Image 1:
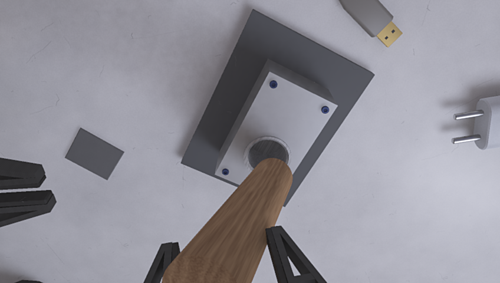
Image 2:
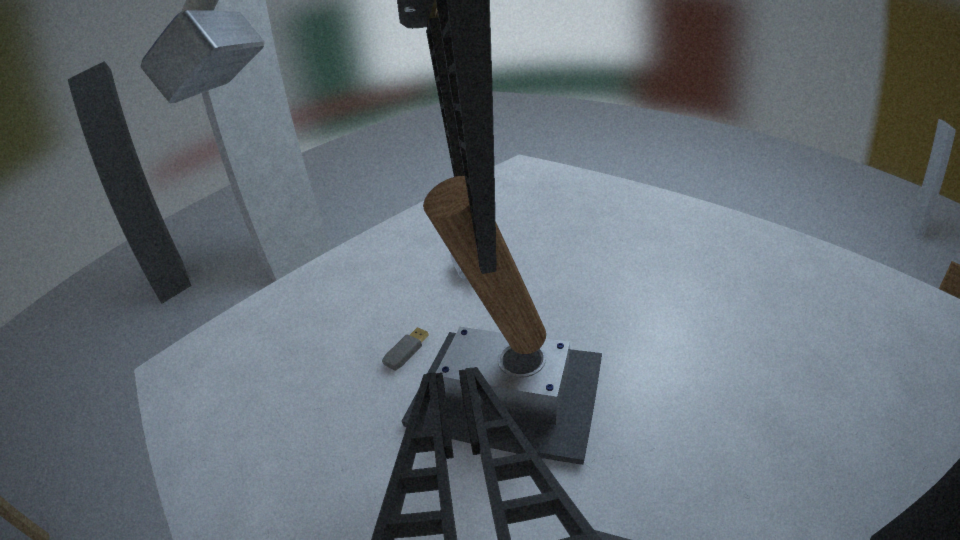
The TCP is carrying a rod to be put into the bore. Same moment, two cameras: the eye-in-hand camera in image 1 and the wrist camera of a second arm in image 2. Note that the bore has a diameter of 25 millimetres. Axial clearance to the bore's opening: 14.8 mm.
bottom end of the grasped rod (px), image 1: [272, 177]
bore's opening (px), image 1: [267, 158]
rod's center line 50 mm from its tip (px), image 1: [254, 206]
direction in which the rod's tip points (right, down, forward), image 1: [0.24, -0.18, 0.96]
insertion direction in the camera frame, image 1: [0.02, -0.45, 0.89]
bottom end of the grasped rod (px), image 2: [527, 336]
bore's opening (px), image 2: [521, 357]
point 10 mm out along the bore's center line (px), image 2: [520, 347]
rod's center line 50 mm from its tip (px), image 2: [503, 292]
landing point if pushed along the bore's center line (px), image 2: [528, 352]
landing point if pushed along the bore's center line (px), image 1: [272, 164]
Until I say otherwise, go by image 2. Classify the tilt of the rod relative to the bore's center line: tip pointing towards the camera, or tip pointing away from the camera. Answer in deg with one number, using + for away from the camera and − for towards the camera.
16
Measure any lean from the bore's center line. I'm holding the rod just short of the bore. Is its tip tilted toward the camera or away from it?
Away from the camera.
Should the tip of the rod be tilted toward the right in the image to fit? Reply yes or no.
no
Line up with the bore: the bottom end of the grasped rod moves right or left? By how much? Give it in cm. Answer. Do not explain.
left, 0.43 cm
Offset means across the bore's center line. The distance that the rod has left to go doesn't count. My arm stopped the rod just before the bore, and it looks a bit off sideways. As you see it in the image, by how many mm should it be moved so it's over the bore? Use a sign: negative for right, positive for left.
+4.3 mm
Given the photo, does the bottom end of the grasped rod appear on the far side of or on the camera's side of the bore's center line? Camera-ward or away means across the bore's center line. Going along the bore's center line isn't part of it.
far side
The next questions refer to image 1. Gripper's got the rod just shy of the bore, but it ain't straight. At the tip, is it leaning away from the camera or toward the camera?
Away
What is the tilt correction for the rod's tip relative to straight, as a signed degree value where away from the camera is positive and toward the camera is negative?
-17°
